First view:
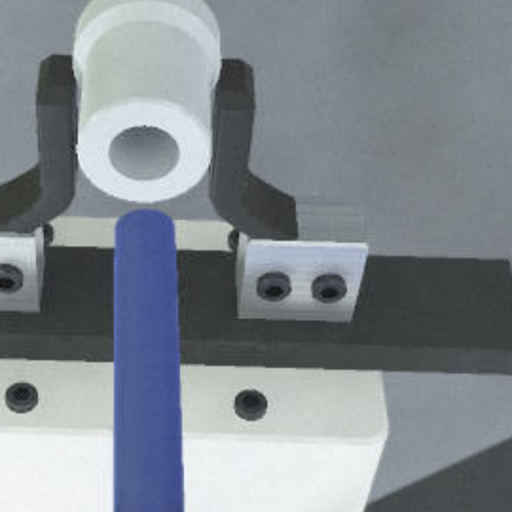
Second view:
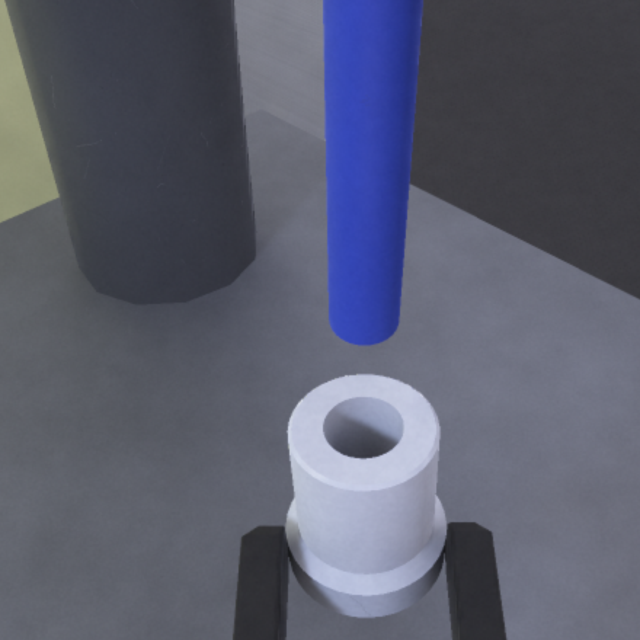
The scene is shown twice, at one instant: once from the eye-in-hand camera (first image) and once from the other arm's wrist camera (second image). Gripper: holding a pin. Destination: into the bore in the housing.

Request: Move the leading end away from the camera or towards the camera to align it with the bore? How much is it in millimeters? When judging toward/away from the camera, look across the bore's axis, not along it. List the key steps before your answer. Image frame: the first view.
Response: The first view: leading end at [144, 229], bore at [144, 154]
The second view: leading end at [364, 318], bore at [363, 426]
Let g be the gap along the axis, d the offset away from the first view's camera, and s the offset to the right in the first view
s ≈ 0.3 mm
In the first view it looks 8.0 mm out along the axis: 0.64 g + 0.77 d = 8.0
In the second view it looks 10.0 mm out along the axis: 0.65 g - 0.76 d = 10.0
Solving: g = 14.0 mm, d = -1.2 mm
=> away, 1.2 mm
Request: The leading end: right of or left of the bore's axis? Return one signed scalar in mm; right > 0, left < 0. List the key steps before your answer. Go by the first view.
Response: Leading end at [144, 229], bore at [144, 154]
Gap along the axis ≈ 13.9 mm
Pushed straight in, it lands at [147, 145]
Its miss has a component of 2.8 px right
Scale that way ≈ 8.66 px/mm
Offset = 2.8 / 8.66 = 0.3 mm
=> 0.3
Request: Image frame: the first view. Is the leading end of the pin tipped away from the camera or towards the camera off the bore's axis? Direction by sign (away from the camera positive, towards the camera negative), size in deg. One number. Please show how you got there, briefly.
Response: Leading end at [144, 229]
30 mm back along its center line: [148, 480]
If it were straight, that would be at [138, 460]
The difference has a component of 21.7 px away from the camera
At about 6.34 px/mm, that's 21.7 / 6.34 = 3.4 mm
Its tail end leans asin(3.4 / 30) = 7° that way, so its leading end points towards the camera
=> -7
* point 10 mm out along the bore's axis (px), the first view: [142, 212]
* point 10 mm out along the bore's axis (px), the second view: [361, 357]
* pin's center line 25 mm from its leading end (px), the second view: [370, 85]
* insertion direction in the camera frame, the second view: [0.04, 0.70, 0.71]
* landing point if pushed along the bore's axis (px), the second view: [366, 417]
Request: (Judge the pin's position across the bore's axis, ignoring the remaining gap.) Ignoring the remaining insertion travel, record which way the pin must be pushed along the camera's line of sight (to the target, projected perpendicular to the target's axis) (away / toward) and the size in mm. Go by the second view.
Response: Toward, 1.3 mm
